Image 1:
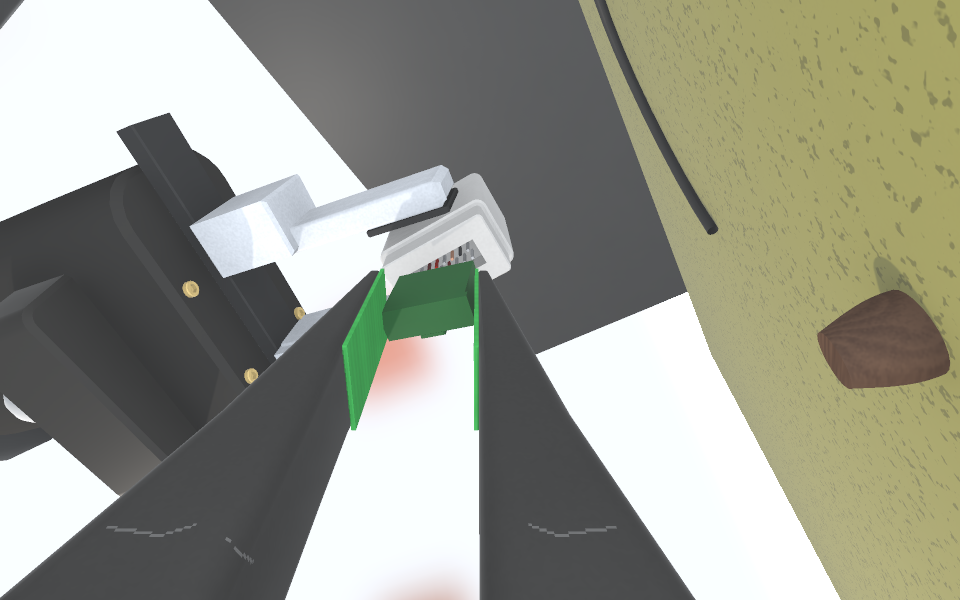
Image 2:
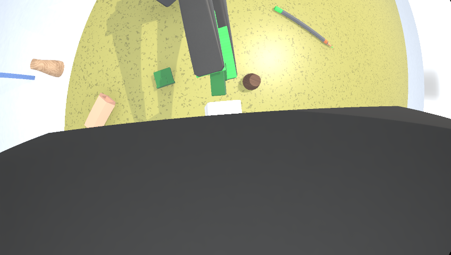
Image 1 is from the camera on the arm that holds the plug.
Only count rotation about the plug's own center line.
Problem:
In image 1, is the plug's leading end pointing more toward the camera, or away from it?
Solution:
Away
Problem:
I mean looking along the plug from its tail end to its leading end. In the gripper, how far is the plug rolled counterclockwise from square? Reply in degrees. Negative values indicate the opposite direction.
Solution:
+16
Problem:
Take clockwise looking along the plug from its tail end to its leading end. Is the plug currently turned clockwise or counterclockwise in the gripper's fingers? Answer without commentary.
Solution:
Counterclockwise
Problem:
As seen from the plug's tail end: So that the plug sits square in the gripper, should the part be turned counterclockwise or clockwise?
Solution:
Clockwise
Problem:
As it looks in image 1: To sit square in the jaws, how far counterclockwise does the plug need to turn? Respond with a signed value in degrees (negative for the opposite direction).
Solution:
-16
